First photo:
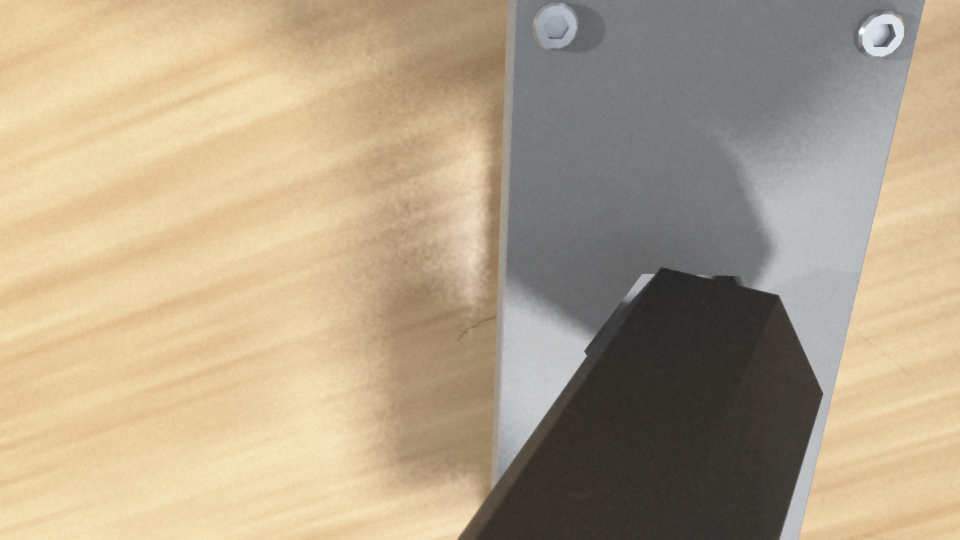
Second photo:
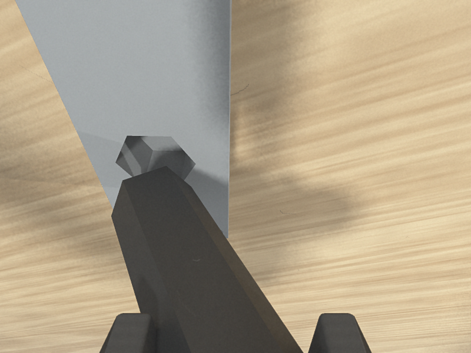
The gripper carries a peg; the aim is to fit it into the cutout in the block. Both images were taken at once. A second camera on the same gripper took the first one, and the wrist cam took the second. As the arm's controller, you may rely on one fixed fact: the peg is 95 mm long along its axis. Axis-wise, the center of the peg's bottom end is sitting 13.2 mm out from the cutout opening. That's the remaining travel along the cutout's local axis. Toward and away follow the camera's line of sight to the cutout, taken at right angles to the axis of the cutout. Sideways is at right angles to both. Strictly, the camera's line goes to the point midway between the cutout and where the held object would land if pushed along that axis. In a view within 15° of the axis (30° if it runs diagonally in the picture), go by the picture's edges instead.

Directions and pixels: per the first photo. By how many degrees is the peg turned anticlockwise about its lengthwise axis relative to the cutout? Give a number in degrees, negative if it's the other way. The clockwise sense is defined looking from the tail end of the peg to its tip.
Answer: 1
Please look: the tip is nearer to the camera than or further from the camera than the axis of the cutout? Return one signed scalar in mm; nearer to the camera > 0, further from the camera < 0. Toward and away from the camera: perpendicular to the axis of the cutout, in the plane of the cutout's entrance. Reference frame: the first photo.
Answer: 5.8
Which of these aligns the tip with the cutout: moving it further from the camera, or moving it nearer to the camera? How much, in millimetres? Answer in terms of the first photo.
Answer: further, 5.8 mm
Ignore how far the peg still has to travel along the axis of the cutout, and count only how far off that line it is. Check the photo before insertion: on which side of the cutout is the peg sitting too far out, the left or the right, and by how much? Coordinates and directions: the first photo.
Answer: The right, 2.7 mm
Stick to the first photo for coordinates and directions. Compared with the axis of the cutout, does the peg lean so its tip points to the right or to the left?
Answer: right
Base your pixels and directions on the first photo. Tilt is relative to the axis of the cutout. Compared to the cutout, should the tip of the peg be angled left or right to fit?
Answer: Left.
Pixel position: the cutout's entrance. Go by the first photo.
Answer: (683, 353)
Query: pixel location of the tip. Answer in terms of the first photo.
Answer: (707, 361)
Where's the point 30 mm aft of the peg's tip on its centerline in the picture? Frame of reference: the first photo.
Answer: (630, 512)
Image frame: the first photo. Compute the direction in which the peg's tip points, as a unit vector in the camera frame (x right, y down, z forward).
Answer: [0.48, -0.47, 0.74]
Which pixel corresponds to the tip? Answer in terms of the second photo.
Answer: (153, 200)
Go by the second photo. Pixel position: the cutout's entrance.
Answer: (155, 163)
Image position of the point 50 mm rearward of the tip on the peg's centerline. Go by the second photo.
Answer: (210, 318)
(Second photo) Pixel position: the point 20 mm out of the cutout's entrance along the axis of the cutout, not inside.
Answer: (144, 204)
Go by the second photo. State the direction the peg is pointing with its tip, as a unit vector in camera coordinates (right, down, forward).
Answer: [-0.48, -0.54, 0.69]
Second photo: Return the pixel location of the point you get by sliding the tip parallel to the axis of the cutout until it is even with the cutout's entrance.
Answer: (159, 174)
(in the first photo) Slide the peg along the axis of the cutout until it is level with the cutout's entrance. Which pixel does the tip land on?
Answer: (685, 316)
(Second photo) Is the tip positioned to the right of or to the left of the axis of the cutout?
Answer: right
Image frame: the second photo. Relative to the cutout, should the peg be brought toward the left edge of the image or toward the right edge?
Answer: It should be brought toward the left edge.
